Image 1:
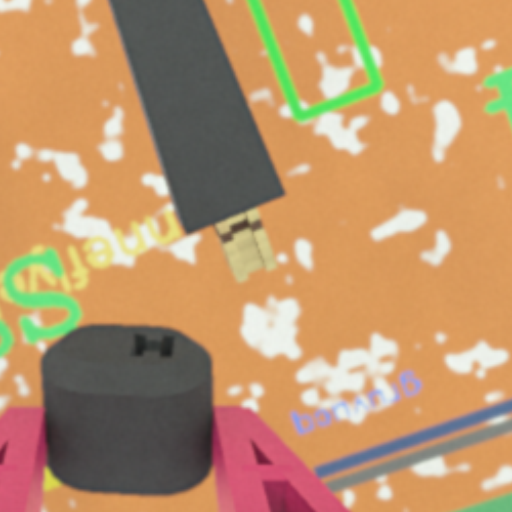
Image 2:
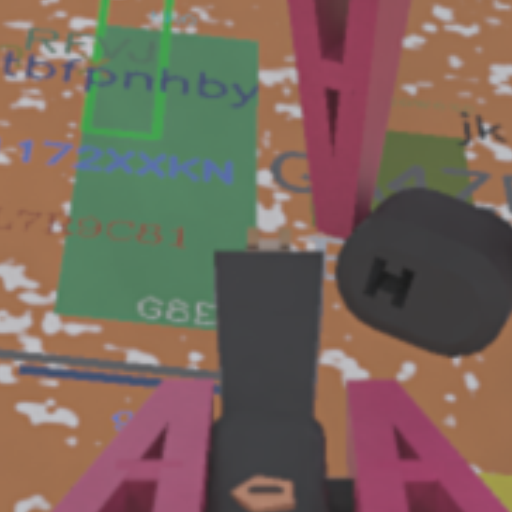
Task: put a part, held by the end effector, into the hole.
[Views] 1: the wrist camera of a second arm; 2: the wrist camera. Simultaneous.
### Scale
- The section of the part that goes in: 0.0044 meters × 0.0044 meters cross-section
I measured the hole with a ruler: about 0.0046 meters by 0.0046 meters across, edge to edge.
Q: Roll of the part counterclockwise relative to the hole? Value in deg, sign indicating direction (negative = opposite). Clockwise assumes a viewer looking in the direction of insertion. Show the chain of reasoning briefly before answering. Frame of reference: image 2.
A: Across its leading end, its midline runs from (247, 247) to (290, 247)
Matched to the hole, that would run from (248, 241) to (289, 253)
So it's rolled about 17° counterclockwise
Answer: 17
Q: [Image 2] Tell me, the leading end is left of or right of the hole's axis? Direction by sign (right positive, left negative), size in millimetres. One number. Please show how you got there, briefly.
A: Leading end at (269, 247), hole at (388, 282)
Gap along the axis ≈ 12.5 mm
Pushed straight in, it lands at (305, 214)
Its miss has a component of 85.1 px left
Scale that way ≈ 8.95 px/mm
Offset = 85.1 / 8.95 = 9.5 mm
Answer: -9.5
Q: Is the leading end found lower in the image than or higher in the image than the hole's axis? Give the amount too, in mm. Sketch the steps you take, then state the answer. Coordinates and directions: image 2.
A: Leading end at (269, 247), hole at (388, 282)
Gap along the axis ≈ 12.5 mm
Pushed straight in, it lands at (305, 214)
Its miss has a component of 59.8 px up in the image
Scale that way ≈ 8.78 px/mm
Offset = 59.8 / 8.78 = 6.8 mm
Answer: higher, 6.8 mm
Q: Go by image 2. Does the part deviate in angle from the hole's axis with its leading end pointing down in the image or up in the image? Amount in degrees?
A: up, 4°
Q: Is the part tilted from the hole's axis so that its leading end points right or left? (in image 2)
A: left
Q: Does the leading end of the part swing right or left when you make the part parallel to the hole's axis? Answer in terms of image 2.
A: right
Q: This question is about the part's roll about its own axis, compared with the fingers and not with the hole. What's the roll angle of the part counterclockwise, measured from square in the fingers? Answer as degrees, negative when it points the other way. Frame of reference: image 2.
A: 0
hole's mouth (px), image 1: (152, 345)
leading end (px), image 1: (252, 266)
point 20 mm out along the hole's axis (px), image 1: (148, 184)
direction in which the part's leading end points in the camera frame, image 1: [0.36, 0.85, 0.37]
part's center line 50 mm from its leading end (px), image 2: (266, 485)
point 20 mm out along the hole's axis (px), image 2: (337, 345)
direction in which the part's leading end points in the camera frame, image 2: [0.03, -0.28, 0.96]
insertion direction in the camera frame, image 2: [0.33, -0.20, 0.92]
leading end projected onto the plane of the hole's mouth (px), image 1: (251, 368)
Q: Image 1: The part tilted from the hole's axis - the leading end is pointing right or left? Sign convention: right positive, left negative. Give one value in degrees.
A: 18
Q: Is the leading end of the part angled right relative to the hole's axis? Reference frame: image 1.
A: yes
